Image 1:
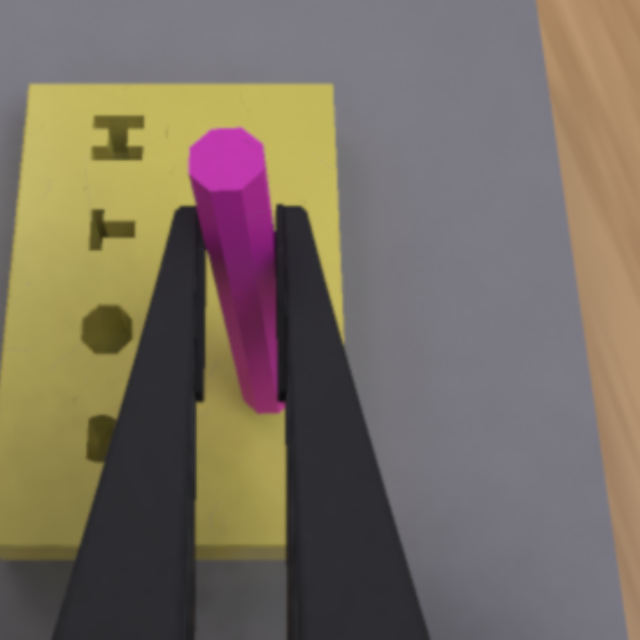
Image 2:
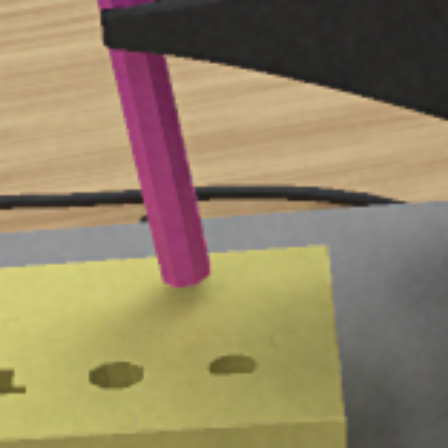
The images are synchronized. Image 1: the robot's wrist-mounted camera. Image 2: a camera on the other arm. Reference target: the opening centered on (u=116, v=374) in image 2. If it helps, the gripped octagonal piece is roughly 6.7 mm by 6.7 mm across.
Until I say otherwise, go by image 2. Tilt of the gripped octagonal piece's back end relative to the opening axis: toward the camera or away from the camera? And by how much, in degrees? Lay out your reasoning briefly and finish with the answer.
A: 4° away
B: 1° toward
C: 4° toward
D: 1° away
If it were straight, the gripped octagonal piece would be seen about 62° from end-on
It's seen about 58° from end-on
Its back end leans 62 - 58 = 4° toward the camera, so its tip points away from the camera
Answer: C
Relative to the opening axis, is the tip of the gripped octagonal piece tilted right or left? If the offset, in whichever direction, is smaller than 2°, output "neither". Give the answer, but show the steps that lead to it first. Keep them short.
Tip at (186, 272)
30 mm back along its center line: (143, 80)
If it were straight, that would be at (170, 67)
The difference has a component of 28.0 px left
At about 7.78 px/mm, that's 28.0 / 7.78 = 3.6 mm
Its back end leans asin(3.6 / 30) = 7° that way, so its tip points right
Answer: right
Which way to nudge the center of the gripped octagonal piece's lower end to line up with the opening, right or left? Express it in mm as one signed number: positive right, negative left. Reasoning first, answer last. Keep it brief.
Tip at (186, 272), opening at (116, 374)
Gap along the axis ≈ 2.5 mm
Pushed straight in, it lands at (188, 289)
Its miss has a component of 78.6 px right
Scale that way ≈ 7.51 px/mm
Offset = 78.6 / 7.51 = 10.5 mm
Answer: -10.5
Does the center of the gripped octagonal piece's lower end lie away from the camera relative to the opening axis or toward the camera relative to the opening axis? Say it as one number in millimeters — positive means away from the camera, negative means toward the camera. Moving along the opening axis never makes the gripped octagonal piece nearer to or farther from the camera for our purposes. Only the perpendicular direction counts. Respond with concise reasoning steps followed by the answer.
Image 2: tip at (186, 272), opening at (116, 374)
Image 1: tip at (268, 389), opening at (107, 329)
Let g be the gap along the axis, d the offset away from image 2's camera, and s the offset to the right in image 2
s ≈ 10.5 mm
In image 2 it looks 12.7 mm out along the axis: 0.87 g + 0.5 d - 0.01 s = 12.7
In image 1 it looks 17.1 mm across the axis (right is positive): 0.95 d - 0.31 s = 17.1
Solving: g = 2.4 mm, d = 21.4 mm
Answer: +21.4
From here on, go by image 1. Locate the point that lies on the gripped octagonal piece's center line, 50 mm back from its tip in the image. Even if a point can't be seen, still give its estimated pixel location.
(230, 185)
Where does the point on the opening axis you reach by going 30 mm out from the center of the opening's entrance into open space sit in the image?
(76, 244)
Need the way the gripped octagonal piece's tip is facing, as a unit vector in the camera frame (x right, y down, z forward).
[0.09, 0.53, 0.84]
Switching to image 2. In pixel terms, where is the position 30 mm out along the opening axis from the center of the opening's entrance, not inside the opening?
(95, 163)
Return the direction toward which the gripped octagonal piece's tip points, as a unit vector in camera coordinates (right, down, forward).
[0.24, 0.76, 0.60]
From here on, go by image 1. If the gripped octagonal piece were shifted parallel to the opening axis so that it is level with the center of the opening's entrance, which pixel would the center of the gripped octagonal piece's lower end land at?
(267, 394)
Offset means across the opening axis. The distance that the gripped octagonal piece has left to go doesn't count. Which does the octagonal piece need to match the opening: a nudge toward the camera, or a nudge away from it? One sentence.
It needs a nudge away from the camera.
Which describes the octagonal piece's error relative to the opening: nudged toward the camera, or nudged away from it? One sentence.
It's nudged toward the camera.
